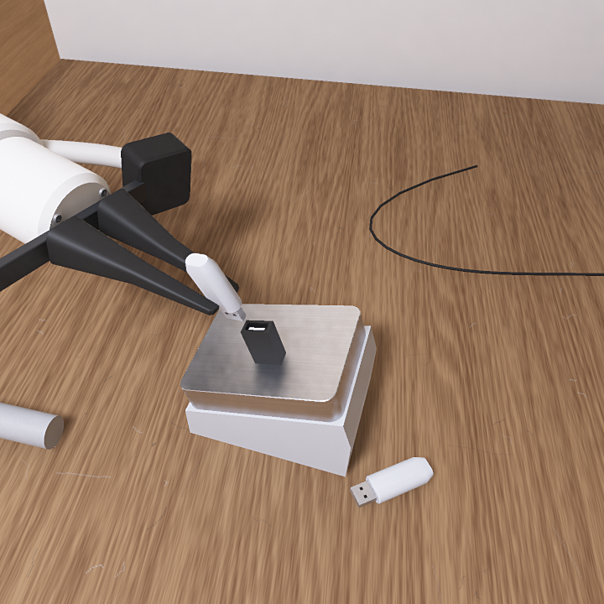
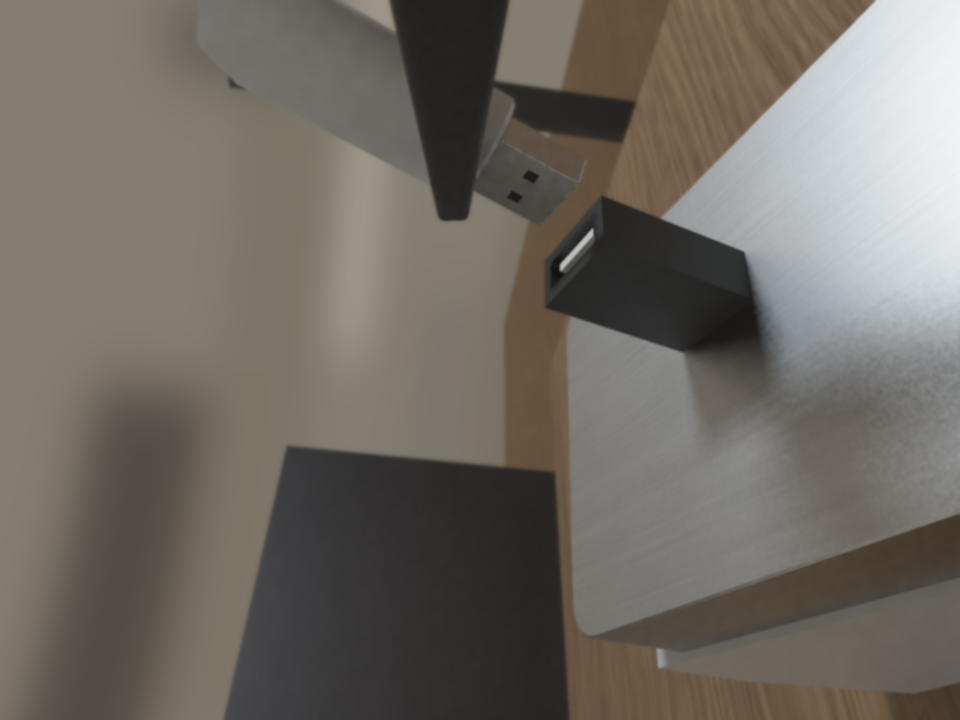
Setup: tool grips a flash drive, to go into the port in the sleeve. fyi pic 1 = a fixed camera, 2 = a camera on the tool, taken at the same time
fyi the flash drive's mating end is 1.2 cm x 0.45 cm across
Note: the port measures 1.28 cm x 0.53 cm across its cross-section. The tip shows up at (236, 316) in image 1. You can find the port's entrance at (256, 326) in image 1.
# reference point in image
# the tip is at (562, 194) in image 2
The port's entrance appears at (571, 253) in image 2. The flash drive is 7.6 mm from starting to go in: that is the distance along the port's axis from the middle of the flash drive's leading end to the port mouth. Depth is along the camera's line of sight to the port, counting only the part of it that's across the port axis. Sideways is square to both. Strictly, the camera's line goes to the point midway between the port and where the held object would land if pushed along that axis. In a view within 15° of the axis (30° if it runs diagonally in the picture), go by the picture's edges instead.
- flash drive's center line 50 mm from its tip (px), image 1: (197, 261)
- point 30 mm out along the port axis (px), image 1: (239, 287)
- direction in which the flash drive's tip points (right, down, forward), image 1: [0.29, 0.56, 0.77]
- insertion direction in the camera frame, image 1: [0.25, 0.72, 0.64]
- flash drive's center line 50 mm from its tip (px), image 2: (219, 6)
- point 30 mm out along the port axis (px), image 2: (386, 187)
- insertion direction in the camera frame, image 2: [0.90, 0.26, 0.34]
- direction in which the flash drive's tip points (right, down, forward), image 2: [0.88, 0.42, 0.21]
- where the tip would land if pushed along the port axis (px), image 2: (609, 212)
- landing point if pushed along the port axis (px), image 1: (240, 325)
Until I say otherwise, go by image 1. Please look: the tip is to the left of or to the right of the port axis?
left
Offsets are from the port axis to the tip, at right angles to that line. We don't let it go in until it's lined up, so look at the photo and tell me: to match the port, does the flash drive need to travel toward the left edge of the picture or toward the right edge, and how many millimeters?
Toward the right edge, 8.1 mm
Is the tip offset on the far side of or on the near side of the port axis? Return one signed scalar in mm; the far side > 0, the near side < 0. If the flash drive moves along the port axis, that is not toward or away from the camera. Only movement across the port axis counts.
6.3
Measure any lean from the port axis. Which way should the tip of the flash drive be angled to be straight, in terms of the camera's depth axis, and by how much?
Toward the camera, 10°
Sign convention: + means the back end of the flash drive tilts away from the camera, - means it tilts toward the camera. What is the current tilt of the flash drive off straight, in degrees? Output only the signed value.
-10
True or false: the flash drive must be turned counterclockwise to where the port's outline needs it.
True
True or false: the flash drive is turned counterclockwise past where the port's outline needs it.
False
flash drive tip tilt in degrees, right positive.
7
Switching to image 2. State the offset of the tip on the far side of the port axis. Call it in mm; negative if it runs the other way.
-7.0
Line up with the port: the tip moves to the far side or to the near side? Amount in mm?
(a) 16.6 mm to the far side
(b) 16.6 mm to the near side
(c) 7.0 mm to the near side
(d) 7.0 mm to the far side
d
